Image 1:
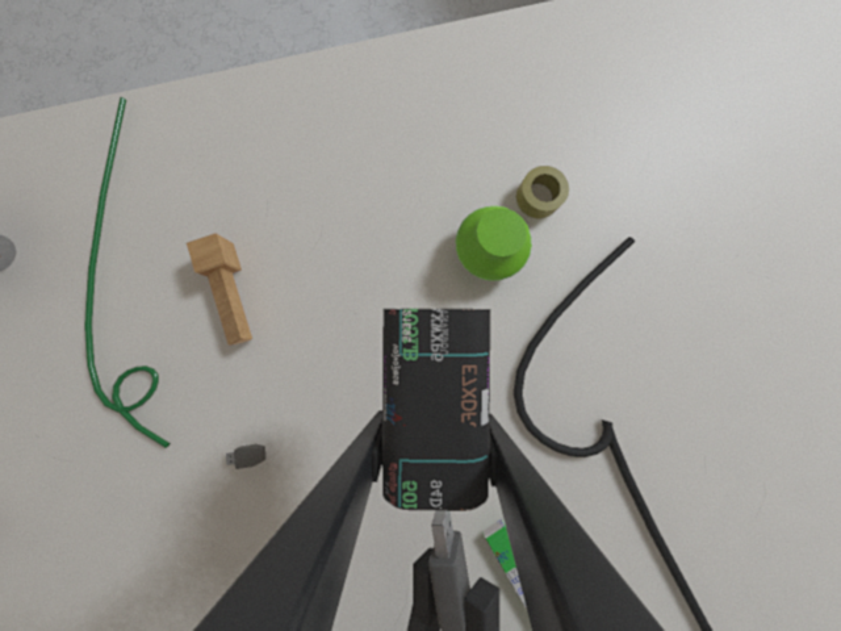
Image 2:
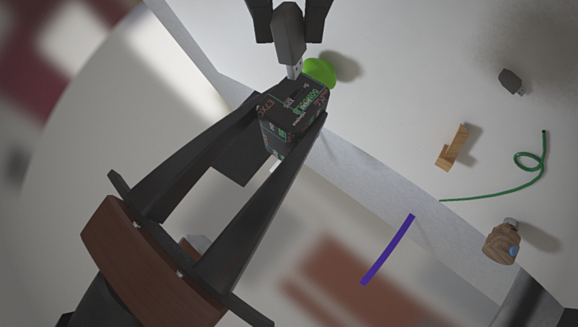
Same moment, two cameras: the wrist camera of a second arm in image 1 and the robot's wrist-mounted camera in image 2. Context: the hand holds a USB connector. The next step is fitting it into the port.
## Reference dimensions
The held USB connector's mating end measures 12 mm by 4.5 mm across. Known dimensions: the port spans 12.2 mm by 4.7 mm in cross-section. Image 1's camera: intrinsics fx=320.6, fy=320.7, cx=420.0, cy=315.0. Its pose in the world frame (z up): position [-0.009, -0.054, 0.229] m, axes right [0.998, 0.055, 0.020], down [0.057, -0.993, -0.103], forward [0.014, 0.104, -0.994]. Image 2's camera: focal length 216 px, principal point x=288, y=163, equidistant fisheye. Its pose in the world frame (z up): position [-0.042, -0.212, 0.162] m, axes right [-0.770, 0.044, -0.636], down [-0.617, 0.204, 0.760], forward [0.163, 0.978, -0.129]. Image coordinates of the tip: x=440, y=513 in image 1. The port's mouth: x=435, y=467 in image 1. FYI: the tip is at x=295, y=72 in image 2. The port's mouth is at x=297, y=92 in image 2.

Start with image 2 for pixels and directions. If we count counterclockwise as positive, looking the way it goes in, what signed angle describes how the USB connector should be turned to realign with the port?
-13°

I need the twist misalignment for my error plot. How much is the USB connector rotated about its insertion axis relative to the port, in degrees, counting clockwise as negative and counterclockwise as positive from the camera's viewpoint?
13°

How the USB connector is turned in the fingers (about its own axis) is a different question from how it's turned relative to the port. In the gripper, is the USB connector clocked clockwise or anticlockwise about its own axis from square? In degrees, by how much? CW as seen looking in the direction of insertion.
clockwise, 25°

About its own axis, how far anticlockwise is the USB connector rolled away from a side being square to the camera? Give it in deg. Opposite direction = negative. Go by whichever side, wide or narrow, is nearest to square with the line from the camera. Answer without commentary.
-29

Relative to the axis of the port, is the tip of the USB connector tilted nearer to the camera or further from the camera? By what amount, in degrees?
nearer, 6°

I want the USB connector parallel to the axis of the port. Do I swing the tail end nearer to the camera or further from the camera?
nearer

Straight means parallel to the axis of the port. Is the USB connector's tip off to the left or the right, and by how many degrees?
The right, 8°

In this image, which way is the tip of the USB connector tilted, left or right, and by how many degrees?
Right, 8 degrees

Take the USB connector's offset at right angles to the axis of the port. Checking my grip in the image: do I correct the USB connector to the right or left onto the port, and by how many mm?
Right, 1.6 mm

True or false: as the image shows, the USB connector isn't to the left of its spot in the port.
False

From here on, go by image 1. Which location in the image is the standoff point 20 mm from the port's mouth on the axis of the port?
x=434, y=522

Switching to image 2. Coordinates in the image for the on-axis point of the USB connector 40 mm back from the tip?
x=285, y=8

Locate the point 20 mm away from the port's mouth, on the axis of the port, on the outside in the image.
x=298, y=70

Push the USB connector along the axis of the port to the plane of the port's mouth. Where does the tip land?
x=295, y=91

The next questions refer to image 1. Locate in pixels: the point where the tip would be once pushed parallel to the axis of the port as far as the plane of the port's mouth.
x=440, y=467

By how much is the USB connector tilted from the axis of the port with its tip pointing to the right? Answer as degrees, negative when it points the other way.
-10

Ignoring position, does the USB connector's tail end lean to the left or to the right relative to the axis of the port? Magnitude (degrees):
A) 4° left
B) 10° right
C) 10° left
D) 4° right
B
